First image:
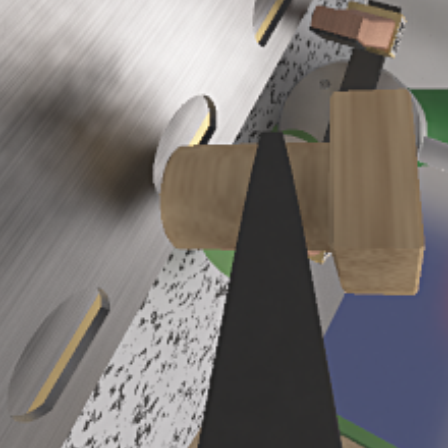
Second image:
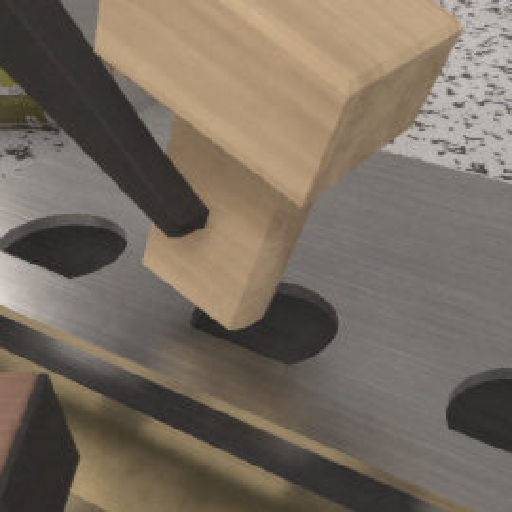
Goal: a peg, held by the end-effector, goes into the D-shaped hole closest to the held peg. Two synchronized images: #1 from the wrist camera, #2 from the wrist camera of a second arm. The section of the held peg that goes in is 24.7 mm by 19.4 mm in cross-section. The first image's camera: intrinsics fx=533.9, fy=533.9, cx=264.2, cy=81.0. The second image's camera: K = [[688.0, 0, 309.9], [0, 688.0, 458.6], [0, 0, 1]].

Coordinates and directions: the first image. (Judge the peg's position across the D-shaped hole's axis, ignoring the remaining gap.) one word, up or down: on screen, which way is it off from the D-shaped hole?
down
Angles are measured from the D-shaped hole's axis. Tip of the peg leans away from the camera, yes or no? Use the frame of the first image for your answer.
No
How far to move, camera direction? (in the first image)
3 mm away from the camera.
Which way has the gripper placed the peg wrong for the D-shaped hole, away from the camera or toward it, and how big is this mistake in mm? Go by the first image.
Toward the camera, 3 mm.
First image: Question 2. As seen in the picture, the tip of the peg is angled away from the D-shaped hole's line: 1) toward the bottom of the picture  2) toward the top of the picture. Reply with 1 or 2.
1
